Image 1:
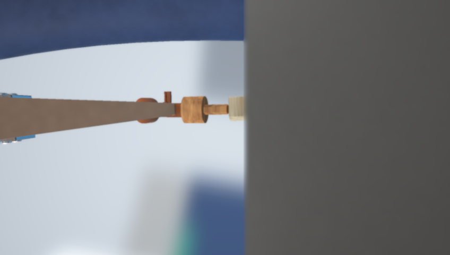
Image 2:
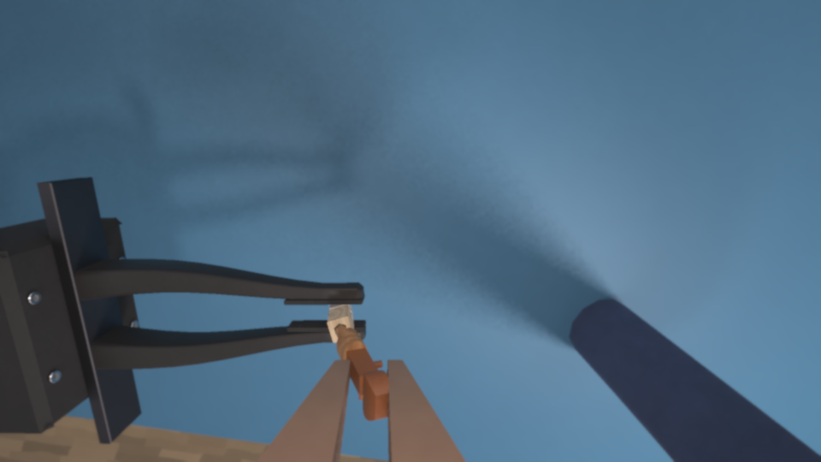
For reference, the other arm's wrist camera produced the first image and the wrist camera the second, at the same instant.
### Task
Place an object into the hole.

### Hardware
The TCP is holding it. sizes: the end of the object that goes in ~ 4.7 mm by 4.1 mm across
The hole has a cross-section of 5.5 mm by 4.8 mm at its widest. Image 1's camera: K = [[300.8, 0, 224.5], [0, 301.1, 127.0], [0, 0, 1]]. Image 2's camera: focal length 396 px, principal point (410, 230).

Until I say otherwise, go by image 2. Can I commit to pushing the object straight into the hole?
Not yet. Swing the object's rear end 15 degrees left, pivoting on its tip. Turn it 16 degrees counterclockwise, as seen from its rear end. Then slide it straight in.
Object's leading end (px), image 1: (227, 109)
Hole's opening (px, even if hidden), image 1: (229, 109)
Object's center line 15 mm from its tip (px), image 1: (198, 109)
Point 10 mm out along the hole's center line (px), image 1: (207, 110)
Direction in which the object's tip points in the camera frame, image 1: [0.94, 0.01, -0.33]
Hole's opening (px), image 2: (340, 329)
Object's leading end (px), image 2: (341, 330)
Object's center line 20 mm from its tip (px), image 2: (354, 355)
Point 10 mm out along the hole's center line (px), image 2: (339, 341)
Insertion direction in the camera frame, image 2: [-0.14, -0.19, 0.97]
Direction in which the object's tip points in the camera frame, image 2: [-0.39, -0.21, 0.90]
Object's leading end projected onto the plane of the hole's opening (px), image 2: (341, 329)
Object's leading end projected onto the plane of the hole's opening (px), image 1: (229, 109)
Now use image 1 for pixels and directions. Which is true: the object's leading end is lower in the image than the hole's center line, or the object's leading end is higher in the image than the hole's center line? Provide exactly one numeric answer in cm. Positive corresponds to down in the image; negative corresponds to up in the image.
0.00
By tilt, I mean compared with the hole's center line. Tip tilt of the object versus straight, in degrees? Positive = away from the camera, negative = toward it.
-15°
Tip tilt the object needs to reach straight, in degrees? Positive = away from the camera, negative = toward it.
+15°
